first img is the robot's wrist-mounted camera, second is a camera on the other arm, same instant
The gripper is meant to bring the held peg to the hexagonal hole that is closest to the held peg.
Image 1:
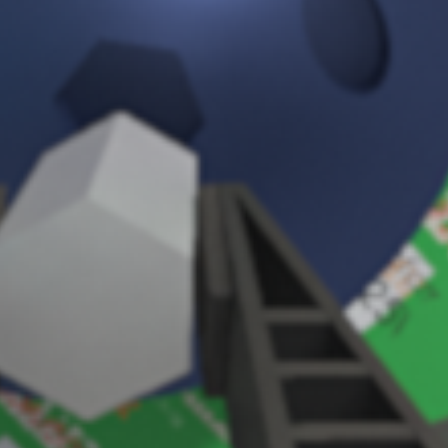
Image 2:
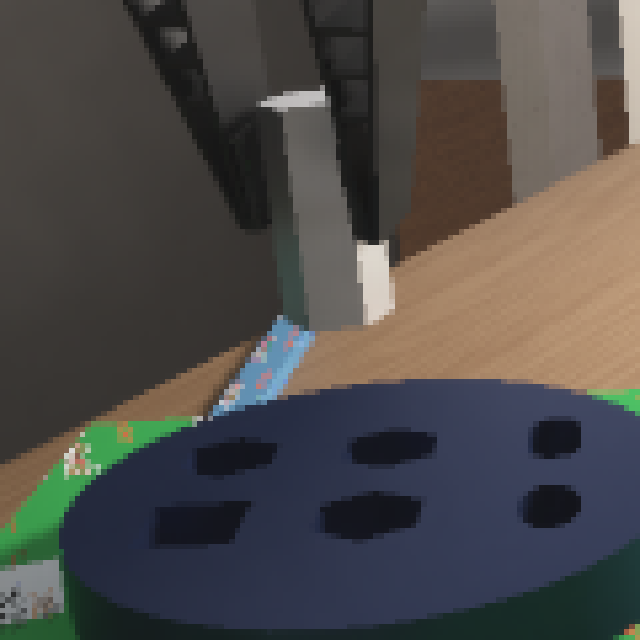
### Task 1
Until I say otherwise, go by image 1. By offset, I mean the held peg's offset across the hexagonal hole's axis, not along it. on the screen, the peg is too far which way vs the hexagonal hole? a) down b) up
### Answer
a
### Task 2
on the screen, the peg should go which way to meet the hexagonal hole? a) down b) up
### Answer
b
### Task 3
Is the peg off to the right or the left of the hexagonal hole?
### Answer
It's off to the right.
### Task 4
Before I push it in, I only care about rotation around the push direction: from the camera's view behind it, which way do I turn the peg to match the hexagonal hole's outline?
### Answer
Counterclockwise
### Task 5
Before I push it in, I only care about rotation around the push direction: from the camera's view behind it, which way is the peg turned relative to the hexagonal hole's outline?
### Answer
Clockwise
